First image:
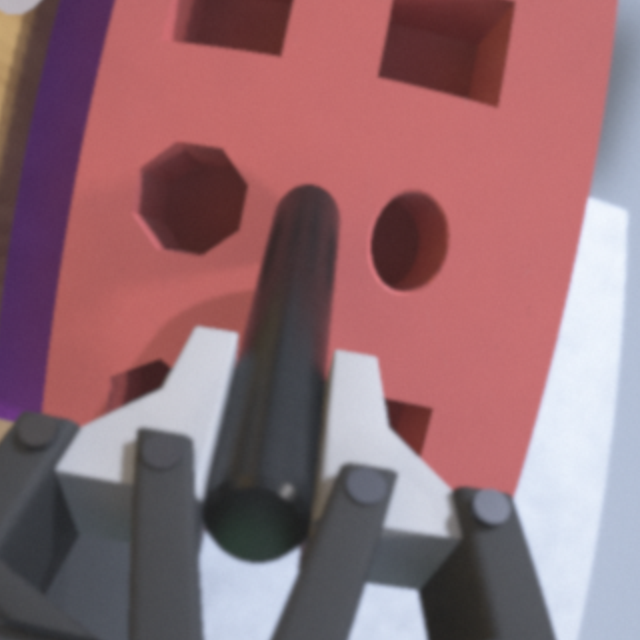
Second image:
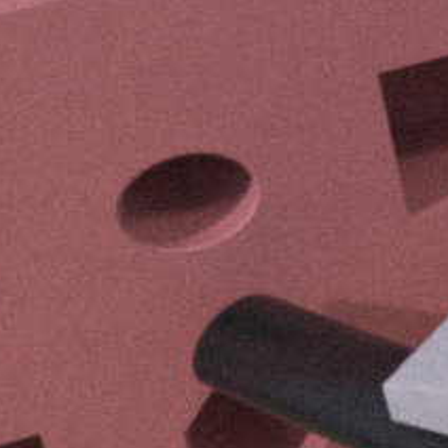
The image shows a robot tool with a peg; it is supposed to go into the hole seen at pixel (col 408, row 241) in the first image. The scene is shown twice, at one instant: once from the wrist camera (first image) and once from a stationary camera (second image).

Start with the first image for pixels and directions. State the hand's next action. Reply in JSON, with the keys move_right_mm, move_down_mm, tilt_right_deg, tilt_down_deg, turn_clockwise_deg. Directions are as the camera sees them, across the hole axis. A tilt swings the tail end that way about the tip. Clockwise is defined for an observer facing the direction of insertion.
{"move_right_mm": 21.1, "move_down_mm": 2.8, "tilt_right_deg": 5, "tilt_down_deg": -34, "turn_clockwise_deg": 2}
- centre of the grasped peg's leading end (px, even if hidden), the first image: [306, 224]
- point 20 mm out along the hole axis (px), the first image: [426, 238]
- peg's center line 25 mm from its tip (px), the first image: [293, 301]
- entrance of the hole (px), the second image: [188, 203]
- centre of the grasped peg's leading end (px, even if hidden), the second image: [235, 338]
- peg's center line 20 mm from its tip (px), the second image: [321, 373]
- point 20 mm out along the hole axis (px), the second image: [200, 264]
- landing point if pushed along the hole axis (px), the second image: [230, 314]
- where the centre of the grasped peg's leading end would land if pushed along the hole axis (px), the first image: [305, 226]
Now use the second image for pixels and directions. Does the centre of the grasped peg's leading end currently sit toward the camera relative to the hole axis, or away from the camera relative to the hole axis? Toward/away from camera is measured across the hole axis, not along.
away
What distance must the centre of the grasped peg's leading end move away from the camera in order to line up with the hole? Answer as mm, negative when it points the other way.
-21
